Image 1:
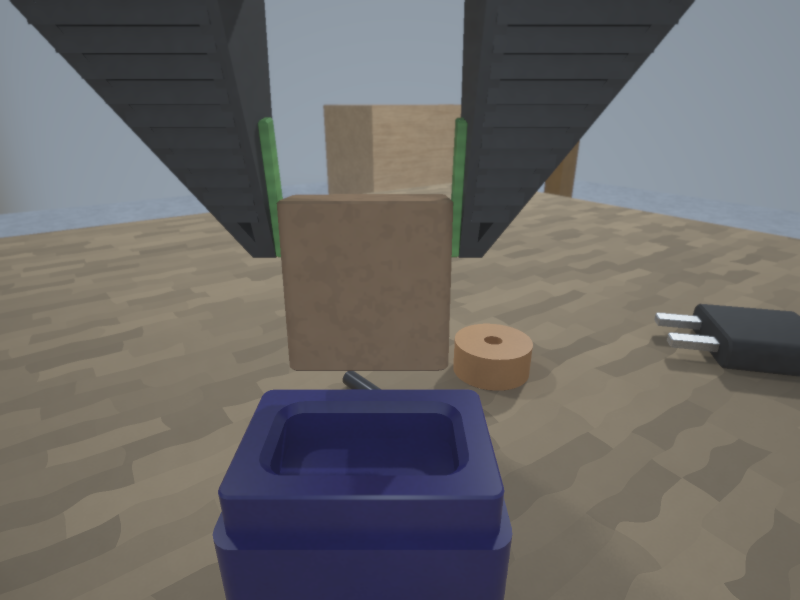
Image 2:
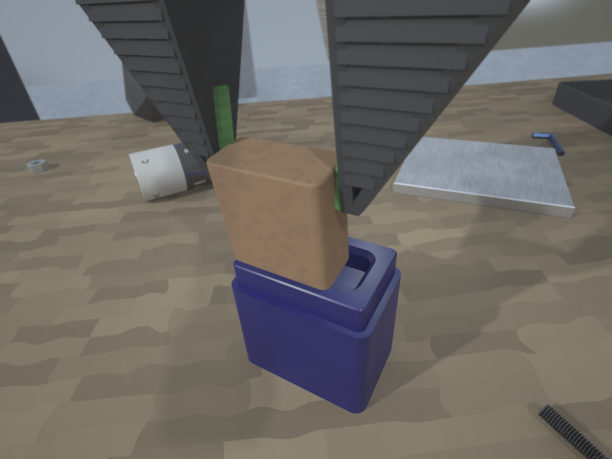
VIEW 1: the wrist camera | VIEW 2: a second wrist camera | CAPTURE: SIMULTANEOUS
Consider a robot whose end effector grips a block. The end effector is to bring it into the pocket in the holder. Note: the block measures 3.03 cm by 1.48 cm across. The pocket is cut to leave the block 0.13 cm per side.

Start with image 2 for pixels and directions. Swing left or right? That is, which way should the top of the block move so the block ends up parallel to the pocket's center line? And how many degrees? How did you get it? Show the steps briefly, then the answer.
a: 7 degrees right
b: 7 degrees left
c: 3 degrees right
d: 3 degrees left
Lower end at [291, 257]
30 mm back along its center line: [274, 162]
If it were straight, that would be at [281, 157]
The difference has a component of 6.5 px left
At about 4.34 px/mm, that's 6.5 / 4.34 = 1.5 mm
Its top leans asin(1.5 / 30) = 3° that way, so its lower end points right
So: c

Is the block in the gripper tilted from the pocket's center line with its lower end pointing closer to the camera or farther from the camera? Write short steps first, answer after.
Lower end at [291, 257]
30 mm back along its center line: [274, 162]
If it were straight, that would be at [281, 157]
The difference has a component of 4.4 px closer to the camera
At about 1.74 px/mm, that's 4.4 / 1.74 = 2.5 mm
Its top leans asin(2.5 / 30) = 5° that way, so its lower end points farther from the camera
So: Farther

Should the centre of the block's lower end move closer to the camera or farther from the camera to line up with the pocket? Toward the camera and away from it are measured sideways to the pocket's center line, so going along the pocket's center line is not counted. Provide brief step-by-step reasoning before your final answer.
Image 2: lower end at [291, 257], pocket at [315, 256]
Image 1: lower end at [370, 355], pocket at [366, 434]
Let g be the gap along the axis, d the offset away from image 2's camera, and s the offset to the right in image 2
s ≈ -7.2 mm
In image 2 it looks 0.1 mm out along the axis: 0.78 g + 0.63 d + 0.03 s = 0.1
In image 1 it looks 15.2 mm out along the axis: 0.78 g - 0.56 d - 0.29 s = 15.2
Solving: g = 9.1 mm, d = -10.8 mm
So: Farther

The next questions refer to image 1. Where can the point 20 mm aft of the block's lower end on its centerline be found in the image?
[368, 258]

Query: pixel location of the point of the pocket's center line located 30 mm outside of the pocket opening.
[361, 281]

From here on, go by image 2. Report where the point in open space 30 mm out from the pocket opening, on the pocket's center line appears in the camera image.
[310, 170]

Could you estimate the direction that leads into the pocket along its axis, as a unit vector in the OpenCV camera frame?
[0.05, 0.82, 0.56]

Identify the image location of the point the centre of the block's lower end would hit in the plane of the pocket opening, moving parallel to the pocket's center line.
[293, 281]

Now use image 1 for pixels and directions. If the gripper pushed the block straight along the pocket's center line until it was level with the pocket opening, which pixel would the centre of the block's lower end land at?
[371, 393]
